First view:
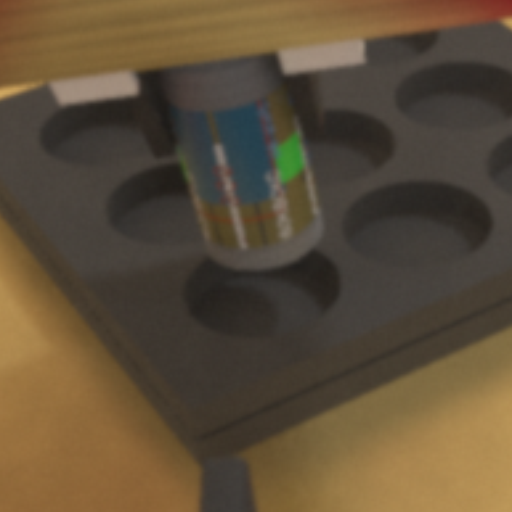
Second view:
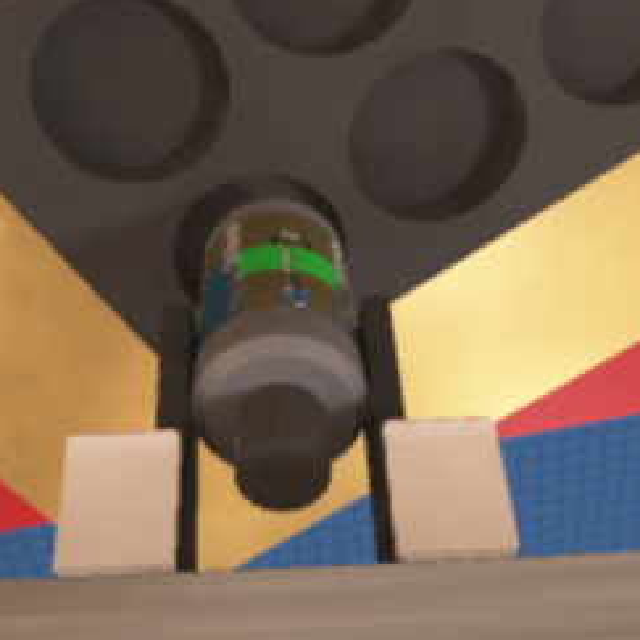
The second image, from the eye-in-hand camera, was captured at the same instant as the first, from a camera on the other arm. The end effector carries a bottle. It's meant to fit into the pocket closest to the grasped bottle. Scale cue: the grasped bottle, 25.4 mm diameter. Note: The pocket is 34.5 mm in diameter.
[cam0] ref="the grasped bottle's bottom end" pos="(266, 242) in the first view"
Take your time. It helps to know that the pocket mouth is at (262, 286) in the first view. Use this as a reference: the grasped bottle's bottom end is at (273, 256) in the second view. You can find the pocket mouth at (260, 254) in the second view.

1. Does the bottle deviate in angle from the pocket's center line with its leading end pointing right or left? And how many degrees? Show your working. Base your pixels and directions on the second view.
Leading end at (273, 256)
50 mm back along its center line: (280, 425)
If it were straight, that would be at (315, 430)
The difference has a component of 32.0 px left
At about 7.18 px/mm, that's 32.0 / 7.18 = 4.5 mm
Its back end leans asin(4.5 / 50) = 5° that way, so its leading end points right
Final answer: 5 degrees right
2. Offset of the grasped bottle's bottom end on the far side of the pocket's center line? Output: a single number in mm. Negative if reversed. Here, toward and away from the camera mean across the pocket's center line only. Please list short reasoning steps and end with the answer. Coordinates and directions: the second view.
The second view: leading end at (273, 256), pocket at (260, 254)
The first view: leading end at (266, 242), pocket at (262, 286)
Let g be the gap along the axis, d the offset away from the second view's camera, and s the offset to the right in the second view
s ≈ 2.3 mm
In the second view it looks 0.9 mm out along the axis: 0.49 g + 0.87 d - 0.01 s = 0.9
In the first view it looks 9.3 mm out along the axis: 0.8 g - 0.6 d + 0.01 s = 9.3
Solving: g = 8.7 mm, d = -3.8 mm
Final answer: -3.8
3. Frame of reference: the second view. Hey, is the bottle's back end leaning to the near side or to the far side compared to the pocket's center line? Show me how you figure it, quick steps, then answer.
Leading end at (273, 256)
50 mm back along its center line: (280, 425)
If it were straight, that would be at (315, 430)
The difference has a component of 11.6 px to the near side
At about 5.47 px/mm, that's 11.6 / 5.47 = 2.1 mm
Its back end leans asin(2.1 / 50) = 2° that way, so its leading end points to the far side
Final answer: Near side
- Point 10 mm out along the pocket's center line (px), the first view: (256, 249)
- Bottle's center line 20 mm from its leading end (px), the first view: (246, 161)
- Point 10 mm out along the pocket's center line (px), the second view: (266, 280)
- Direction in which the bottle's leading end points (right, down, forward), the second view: [-0.03, -0.52, 0.86]
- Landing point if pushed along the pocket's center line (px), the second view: (268, 235)
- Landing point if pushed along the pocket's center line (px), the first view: (271, 274)
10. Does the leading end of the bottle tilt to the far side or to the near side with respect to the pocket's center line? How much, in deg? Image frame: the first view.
2 degrees to the near side
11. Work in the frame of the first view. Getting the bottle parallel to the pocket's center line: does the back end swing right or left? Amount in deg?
5 degrees right
